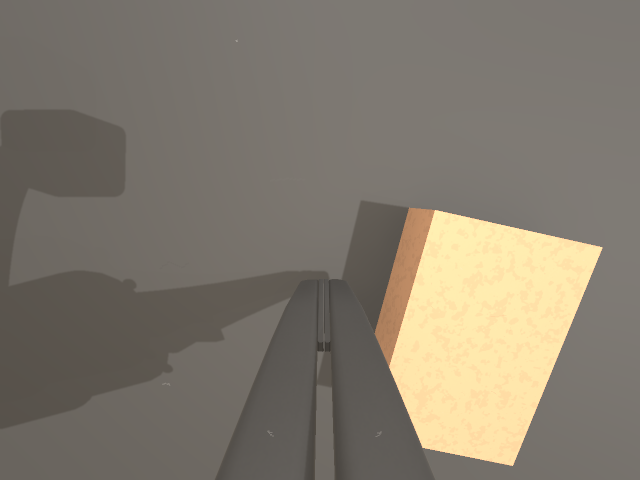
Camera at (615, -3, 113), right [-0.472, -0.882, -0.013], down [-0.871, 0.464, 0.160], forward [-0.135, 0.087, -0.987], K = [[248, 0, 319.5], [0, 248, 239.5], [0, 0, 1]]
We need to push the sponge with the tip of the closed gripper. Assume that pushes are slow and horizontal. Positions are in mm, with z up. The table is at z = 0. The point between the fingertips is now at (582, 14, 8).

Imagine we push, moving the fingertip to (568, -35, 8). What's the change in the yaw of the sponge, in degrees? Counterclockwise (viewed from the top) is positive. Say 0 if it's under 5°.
-30

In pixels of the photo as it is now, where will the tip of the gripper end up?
(439, 260)

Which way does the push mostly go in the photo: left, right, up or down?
right
